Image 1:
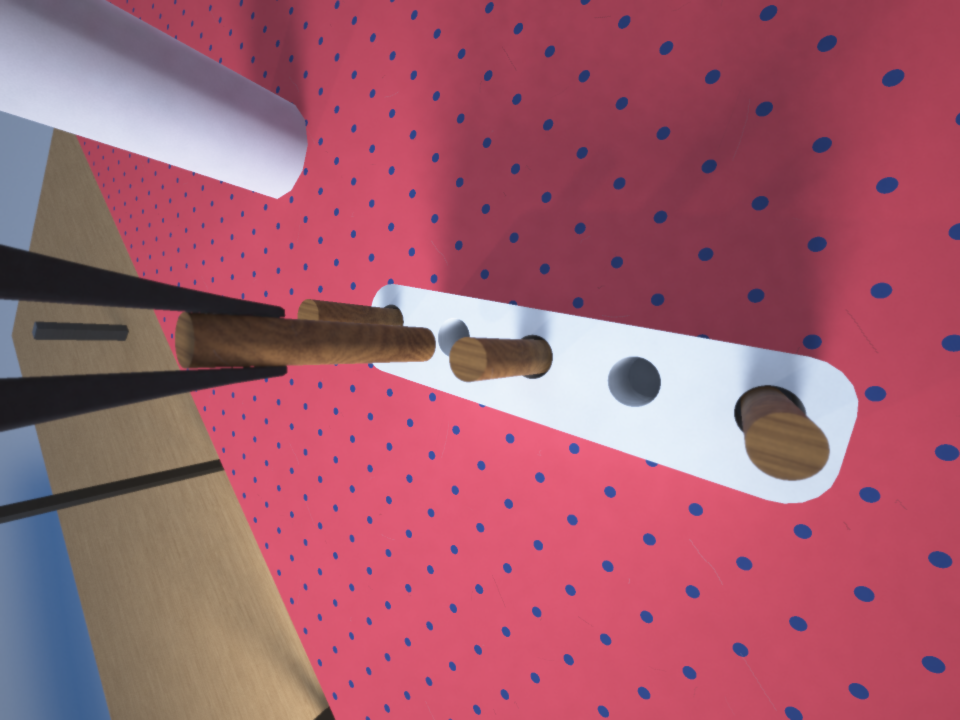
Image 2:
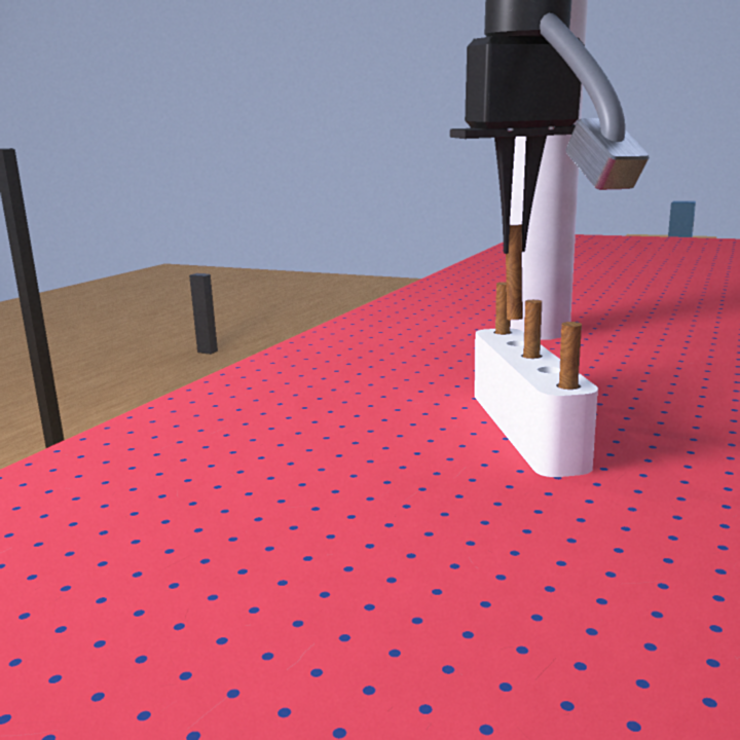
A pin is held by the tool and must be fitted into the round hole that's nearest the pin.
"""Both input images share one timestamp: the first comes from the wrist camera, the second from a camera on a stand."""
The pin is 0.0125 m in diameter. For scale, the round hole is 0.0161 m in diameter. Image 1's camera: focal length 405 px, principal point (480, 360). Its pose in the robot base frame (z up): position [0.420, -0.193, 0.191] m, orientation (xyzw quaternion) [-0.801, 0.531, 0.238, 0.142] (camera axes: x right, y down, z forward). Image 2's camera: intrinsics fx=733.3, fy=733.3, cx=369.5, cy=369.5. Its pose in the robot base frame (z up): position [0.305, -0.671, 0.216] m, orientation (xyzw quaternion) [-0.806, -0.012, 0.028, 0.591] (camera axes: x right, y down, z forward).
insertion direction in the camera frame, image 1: [0.53, -0.02, 0.85]
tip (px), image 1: (423, 344)
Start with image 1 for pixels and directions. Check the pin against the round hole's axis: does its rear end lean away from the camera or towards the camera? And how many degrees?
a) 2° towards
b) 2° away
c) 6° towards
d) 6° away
d
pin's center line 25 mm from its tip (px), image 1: (365, 343)
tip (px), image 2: (515, 318)
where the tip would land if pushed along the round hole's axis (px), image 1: (457, 344)
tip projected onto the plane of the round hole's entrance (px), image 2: (514, 344)
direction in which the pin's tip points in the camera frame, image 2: [0.06, 0.98, 0.21]
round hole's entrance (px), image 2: (516, 343)
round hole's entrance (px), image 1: (453, 337)
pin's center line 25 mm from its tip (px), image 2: (514, 287)
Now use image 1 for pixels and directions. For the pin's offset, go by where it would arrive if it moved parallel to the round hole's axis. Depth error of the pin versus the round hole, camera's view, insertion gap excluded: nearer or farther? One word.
nearer
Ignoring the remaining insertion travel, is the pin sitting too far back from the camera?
No.
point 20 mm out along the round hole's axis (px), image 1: (421, 336)
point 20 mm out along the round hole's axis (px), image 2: (517, 319)
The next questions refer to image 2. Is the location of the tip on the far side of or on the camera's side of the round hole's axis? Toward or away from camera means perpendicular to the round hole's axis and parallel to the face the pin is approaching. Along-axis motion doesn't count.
camera's side
